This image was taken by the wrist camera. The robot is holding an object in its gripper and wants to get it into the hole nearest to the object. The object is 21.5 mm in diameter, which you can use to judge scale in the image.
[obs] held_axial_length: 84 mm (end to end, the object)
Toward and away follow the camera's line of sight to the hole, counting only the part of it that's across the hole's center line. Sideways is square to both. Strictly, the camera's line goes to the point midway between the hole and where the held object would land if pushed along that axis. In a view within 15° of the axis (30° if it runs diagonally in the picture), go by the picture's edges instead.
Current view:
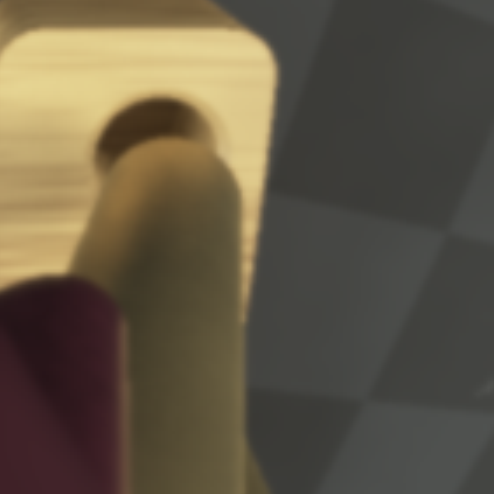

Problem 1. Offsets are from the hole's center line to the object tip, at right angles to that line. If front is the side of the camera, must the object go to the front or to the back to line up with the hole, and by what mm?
To the back, 2 mm.

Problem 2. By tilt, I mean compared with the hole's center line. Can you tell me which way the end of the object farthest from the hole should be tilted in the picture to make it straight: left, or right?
Right

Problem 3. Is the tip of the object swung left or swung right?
It's swung right.

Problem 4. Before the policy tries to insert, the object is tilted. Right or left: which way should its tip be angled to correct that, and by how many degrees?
Left, 13.2 degrees

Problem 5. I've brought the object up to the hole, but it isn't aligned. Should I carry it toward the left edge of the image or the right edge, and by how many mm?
The right edge, 2 mm

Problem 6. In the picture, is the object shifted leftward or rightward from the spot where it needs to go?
It's shifted leftward.

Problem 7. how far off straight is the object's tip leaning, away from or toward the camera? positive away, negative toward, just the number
+12.2°
